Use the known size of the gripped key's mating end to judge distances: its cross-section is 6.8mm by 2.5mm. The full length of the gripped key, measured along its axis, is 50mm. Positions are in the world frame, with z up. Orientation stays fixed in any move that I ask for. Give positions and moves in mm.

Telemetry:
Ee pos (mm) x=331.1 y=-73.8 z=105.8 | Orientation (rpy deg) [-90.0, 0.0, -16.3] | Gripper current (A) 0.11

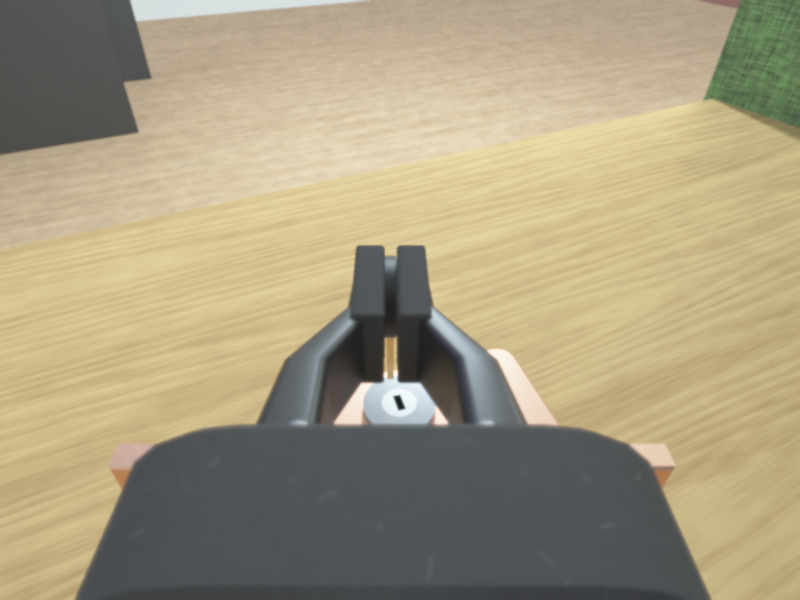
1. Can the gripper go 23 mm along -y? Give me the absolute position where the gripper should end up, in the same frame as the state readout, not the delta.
x=331.1 y=-96.8 z=105.8
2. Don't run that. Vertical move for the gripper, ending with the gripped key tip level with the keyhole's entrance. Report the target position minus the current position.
x=0.0 y=0.0 z=-9.4
